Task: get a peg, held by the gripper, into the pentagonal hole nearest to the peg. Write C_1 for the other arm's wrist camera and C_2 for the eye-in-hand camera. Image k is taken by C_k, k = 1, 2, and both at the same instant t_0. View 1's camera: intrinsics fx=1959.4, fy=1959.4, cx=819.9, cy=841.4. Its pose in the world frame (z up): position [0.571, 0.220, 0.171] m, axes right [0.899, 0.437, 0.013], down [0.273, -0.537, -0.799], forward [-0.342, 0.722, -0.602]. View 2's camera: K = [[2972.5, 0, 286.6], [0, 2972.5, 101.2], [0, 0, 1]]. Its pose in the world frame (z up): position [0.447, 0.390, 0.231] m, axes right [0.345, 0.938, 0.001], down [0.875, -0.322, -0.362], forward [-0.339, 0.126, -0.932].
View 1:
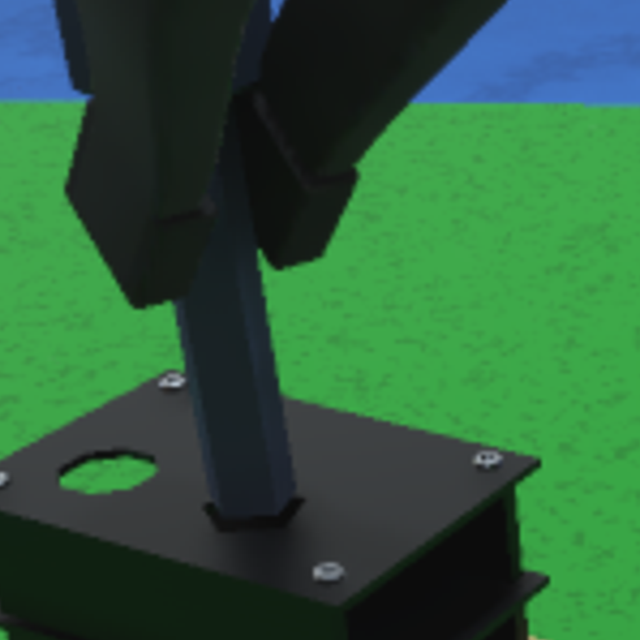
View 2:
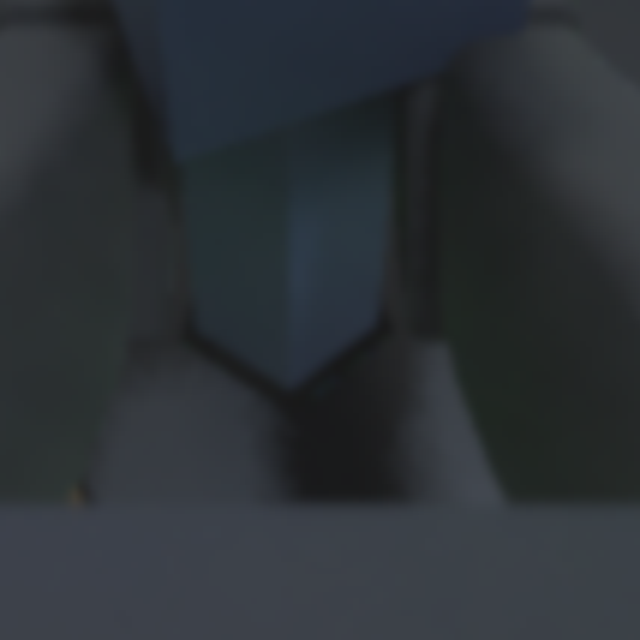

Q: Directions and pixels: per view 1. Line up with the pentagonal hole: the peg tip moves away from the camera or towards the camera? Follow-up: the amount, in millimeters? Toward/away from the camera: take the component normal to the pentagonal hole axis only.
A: 0.1 mm away

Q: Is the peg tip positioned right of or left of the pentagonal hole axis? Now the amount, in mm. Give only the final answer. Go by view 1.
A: 0.1 mm right
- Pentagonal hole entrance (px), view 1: (253, 509)
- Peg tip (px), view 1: (252, 499)
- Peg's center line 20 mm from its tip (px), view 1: (228, 365)
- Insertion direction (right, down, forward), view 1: [-0.01, 0.80, 0.60]
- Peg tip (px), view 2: (285, 298)
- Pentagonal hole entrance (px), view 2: (285, 303)
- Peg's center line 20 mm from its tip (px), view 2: (285, 198)
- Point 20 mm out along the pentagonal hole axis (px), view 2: (285, 204)
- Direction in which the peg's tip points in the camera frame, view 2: [0.00, 0.36, 0.93]
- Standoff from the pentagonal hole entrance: 1.6 mm
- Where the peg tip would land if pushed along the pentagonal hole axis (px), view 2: (285, 305)
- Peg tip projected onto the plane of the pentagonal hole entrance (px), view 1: (254, 510)

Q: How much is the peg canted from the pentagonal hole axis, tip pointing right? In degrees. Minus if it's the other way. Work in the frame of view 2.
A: 0
